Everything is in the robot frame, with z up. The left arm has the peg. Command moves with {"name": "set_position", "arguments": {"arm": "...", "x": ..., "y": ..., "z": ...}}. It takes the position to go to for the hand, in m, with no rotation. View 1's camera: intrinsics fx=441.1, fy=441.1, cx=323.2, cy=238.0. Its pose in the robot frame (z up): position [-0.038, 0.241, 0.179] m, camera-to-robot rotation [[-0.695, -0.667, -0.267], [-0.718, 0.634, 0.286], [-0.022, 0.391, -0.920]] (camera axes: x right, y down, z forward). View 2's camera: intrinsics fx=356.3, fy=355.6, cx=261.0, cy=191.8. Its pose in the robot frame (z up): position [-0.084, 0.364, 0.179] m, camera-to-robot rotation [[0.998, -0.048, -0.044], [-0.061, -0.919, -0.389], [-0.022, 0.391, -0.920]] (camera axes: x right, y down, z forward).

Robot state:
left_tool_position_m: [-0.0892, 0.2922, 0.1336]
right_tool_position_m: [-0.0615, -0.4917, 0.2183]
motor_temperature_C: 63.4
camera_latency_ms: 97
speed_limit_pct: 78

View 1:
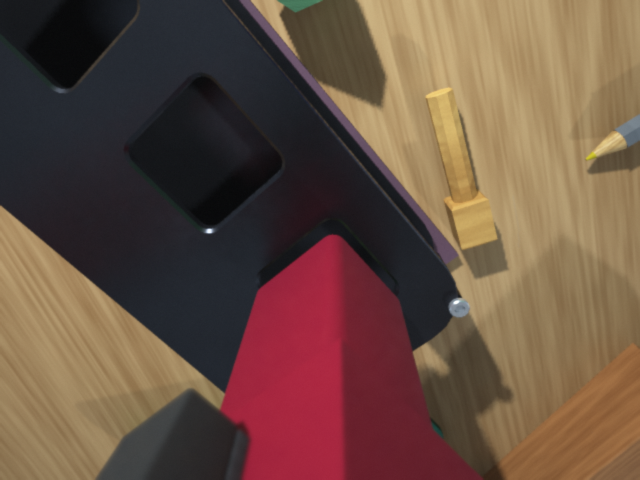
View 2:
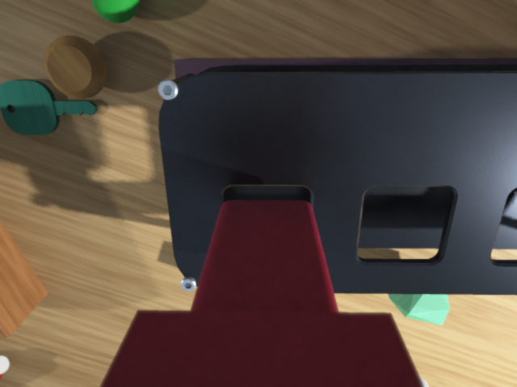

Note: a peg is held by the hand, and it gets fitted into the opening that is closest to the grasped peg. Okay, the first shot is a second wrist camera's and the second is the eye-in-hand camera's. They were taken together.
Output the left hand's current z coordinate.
0.1336
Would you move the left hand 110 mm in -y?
{"name": "set_position", "arguments": {"arm": "left", "x": -0.0892, "y": 0.1822, "z": 0.1336}}
